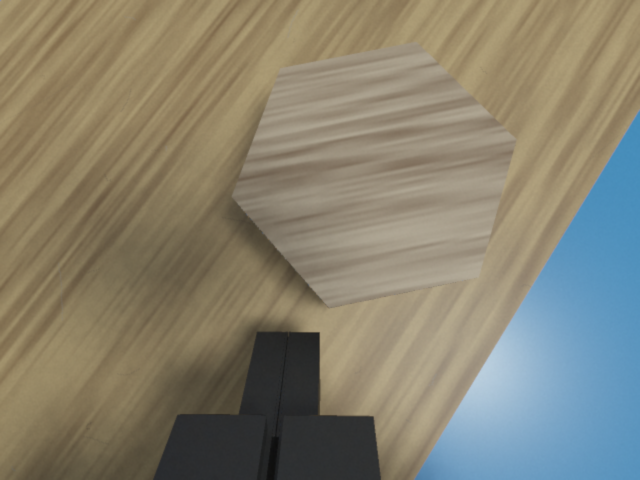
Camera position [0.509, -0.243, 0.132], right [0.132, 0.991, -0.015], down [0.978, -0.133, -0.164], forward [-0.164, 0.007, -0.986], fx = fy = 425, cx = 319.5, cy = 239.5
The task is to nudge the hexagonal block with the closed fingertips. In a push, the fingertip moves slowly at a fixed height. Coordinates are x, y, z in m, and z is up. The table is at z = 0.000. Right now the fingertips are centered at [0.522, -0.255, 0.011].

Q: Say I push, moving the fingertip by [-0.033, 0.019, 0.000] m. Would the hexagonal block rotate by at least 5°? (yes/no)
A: no
